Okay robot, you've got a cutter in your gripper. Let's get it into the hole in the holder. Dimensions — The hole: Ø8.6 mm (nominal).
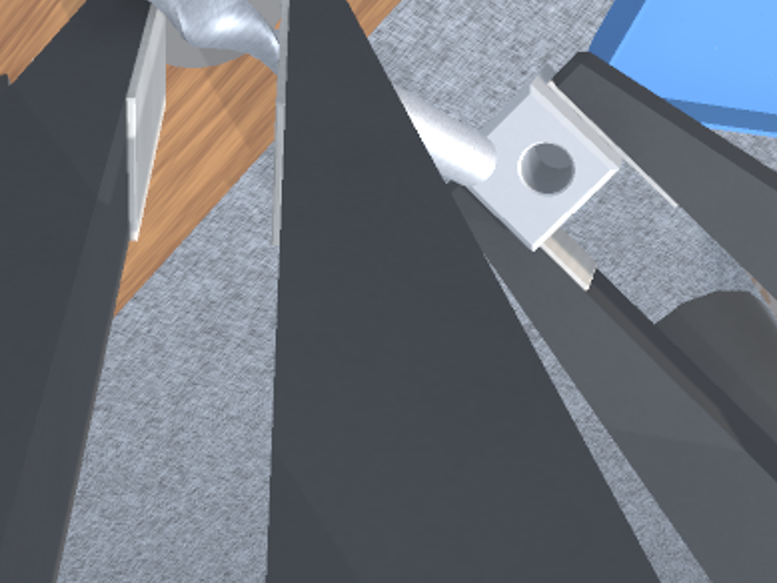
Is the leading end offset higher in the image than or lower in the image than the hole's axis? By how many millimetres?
higher, 6.3 mm
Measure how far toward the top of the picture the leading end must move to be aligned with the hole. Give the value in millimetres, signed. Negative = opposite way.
-6.3
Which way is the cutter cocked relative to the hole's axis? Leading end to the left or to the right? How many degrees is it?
right, 22 degrees
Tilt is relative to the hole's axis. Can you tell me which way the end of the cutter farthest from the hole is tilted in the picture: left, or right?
Left
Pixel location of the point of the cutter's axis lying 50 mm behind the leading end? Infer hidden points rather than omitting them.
(271, 50)
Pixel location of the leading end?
(475, 161)
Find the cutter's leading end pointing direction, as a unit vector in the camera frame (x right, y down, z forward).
[0.58, 0.32, 0.75]
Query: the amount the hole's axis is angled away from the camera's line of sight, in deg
14 degrees
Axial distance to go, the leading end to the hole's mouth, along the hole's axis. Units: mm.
Can't tell exactly when looking along the axis: about 12 to 36 mm. A look from the side would settle it.
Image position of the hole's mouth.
(546, 169)
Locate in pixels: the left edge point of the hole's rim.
(520, 167)
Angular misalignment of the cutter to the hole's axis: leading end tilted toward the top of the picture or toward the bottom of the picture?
down
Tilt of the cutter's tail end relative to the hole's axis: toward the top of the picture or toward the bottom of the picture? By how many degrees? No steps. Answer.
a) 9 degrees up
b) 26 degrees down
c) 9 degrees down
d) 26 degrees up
d
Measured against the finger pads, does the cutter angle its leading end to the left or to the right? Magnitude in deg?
right, 37 degrees
